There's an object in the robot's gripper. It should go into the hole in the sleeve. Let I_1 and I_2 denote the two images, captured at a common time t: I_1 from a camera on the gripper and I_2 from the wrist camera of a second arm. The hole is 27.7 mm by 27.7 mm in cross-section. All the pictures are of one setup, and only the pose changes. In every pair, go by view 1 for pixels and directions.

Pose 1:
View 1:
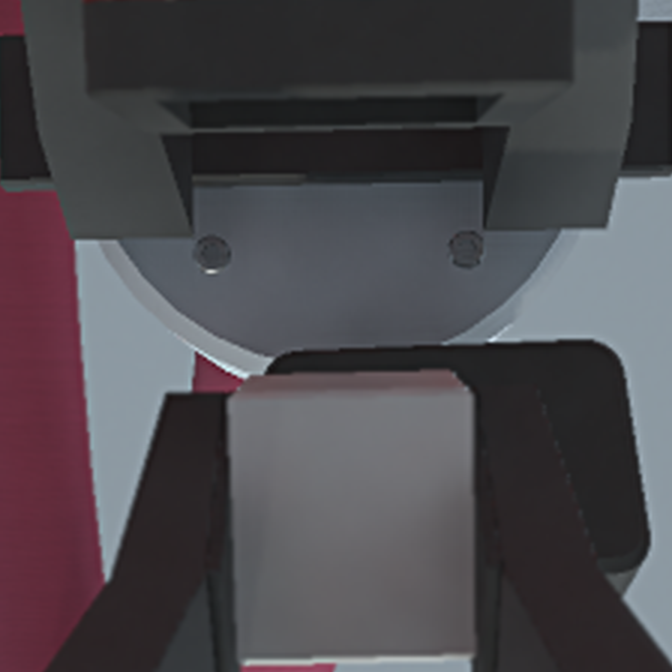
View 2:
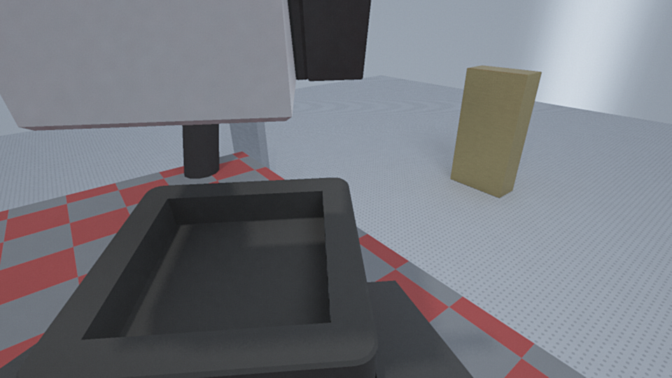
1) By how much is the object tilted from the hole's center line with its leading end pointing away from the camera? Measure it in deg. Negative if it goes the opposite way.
0
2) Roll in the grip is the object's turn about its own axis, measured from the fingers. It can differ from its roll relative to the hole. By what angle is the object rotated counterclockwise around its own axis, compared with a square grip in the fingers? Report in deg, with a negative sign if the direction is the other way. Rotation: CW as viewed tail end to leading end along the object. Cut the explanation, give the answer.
0
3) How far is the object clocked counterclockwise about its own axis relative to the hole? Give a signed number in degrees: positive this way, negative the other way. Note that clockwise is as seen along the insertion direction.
0
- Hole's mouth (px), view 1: (332, 113)

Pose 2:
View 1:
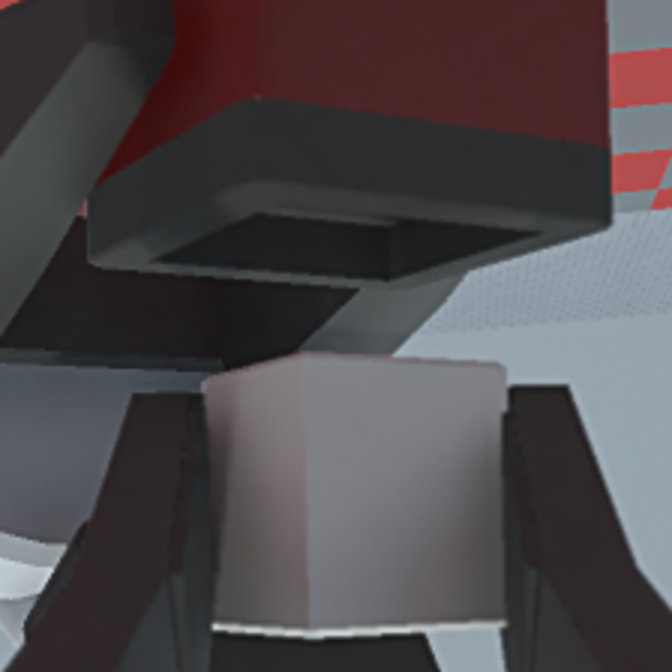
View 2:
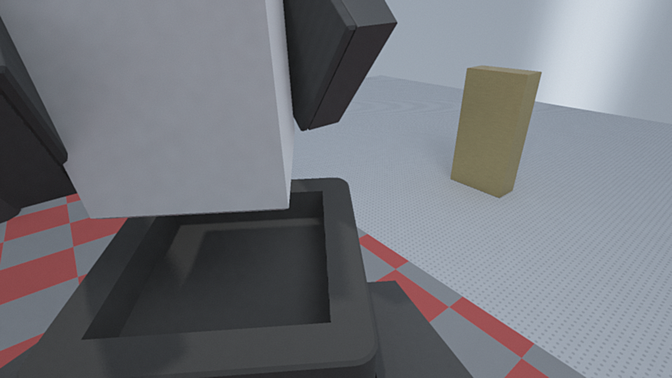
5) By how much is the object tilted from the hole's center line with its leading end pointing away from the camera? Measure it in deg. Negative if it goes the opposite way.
0
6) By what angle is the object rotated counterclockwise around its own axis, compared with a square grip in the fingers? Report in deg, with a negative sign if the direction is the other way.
-30
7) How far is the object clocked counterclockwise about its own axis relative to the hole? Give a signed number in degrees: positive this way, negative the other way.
0
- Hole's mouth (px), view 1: (340, 247)

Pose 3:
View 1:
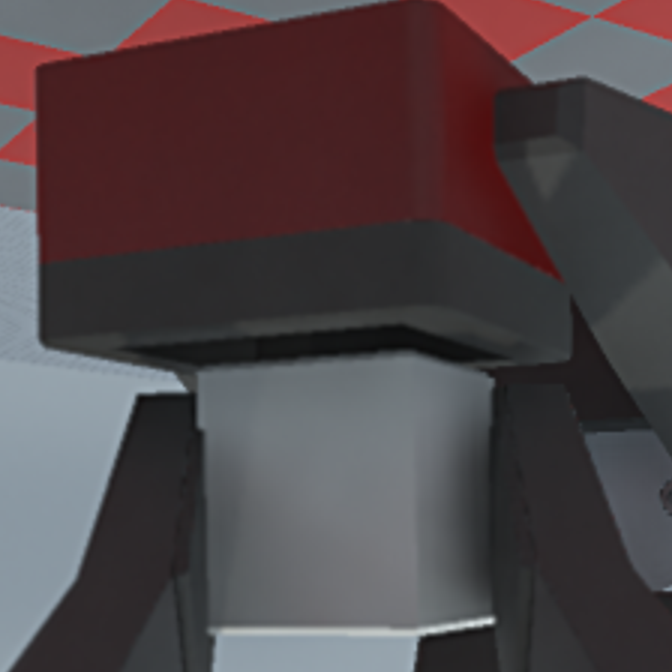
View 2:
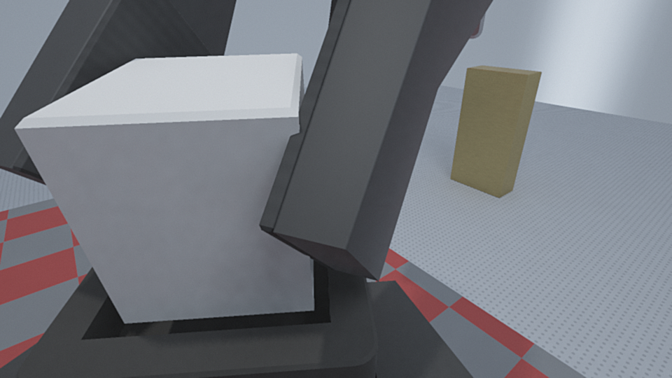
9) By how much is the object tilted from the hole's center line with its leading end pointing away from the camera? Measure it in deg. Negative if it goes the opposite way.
0
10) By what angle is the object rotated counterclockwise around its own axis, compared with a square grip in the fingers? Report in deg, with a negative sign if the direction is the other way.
+24
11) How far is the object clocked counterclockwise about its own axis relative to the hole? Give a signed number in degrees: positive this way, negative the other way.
0
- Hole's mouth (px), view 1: (320, 354)

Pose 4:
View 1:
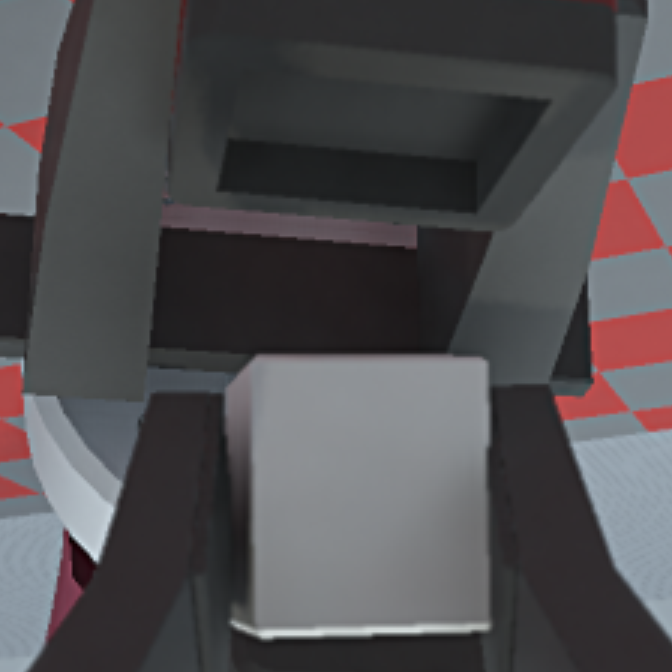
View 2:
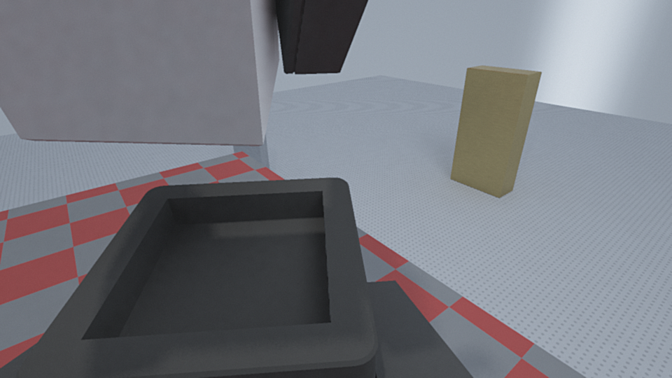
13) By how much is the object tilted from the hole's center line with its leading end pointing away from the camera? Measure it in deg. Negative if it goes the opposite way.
-9
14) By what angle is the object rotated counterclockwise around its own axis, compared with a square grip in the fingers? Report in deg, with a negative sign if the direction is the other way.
-10
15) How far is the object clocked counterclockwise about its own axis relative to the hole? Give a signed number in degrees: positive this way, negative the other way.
-1
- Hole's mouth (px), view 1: (371, 149)

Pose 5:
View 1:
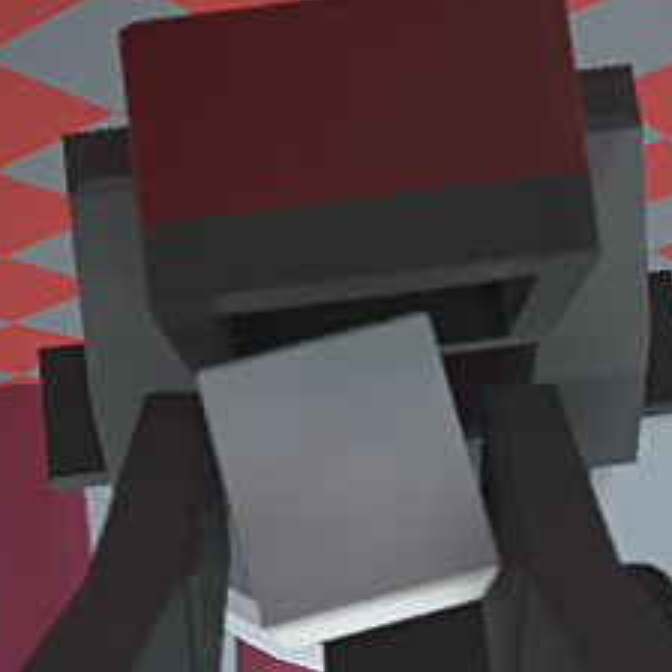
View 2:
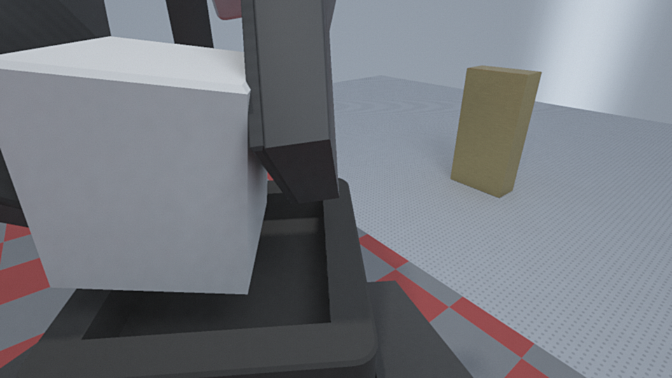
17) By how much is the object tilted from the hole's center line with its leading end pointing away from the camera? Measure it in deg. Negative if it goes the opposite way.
+4
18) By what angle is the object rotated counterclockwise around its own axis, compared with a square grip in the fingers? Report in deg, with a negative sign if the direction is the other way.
+1
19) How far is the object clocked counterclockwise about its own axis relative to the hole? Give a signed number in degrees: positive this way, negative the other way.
0
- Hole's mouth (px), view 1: (374, 327)
